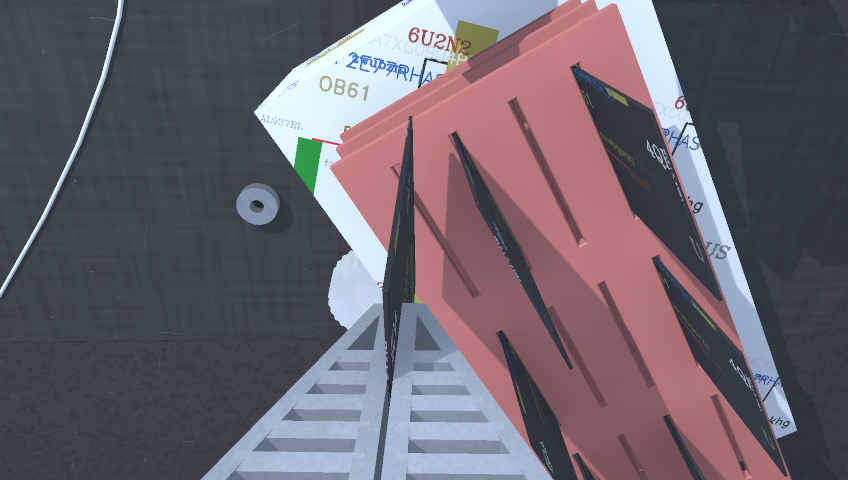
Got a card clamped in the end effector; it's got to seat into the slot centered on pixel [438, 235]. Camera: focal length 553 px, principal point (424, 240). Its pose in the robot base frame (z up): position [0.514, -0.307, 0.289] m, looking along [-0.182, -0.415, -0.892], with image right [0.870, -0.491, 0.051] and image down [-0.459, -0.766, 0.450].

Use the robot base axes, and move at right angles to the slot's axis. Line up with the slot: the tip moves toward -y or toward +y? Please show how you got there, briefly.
Move to the right ≈ 6.9 mm, along [0.92, -0.38, 0.00]
Move away from the viewer ≈ 16.3 mm, along [-0.38, -0.92, 0.00]
y: 6.9 × -0.38 + 16.3 × -0.92 = -17.6 mm
So: -y
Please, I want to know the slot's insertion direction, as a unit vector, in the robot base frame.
[0.00, 0.00, -1.00]
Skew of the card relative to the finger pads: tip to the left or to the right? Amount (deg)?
0°
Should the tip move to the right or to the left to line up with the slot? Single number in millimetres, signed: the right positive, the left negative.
+6.9
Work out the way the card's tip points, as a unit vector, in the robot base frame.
[0.08, -0.01, -1.00]
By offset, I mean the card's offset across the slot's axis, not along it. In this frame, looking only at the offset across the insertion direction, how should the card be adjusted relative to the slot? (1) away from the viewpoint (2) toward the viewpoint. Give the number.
1
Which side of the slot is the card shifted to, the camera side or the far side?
The camera side, 16.3 mm.
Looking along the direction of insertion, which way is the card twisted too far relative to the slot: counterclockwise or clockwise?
clockwise
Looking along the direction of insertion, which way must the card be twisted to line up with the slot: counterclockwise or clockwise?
counterclockwise
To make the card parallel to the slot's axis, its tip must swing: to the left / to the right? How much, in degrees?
left, 4°
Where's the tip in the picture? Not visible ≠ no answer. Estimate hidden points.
(412, 204)
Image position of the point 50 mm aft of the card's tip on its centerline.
(403, 300)
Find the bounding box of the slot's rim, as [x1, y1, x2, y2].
[392, 164, 480, 298]
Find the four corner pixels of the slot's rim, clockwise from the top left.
(392, 168), (398, 164), (480, 295), (473, 298)
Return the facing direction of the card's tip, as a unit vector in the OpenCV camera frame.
[0.02, -0.48, 0.88]
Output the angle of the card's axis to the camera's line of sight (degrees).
25°
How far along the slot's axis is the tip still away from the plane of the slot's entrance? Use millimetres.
9.3 mm
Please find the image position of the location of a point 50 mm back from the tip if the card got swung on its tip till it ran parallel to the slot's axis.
(420, 294)
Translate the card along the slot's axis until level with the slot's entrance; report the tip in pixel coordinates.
(411, 192)
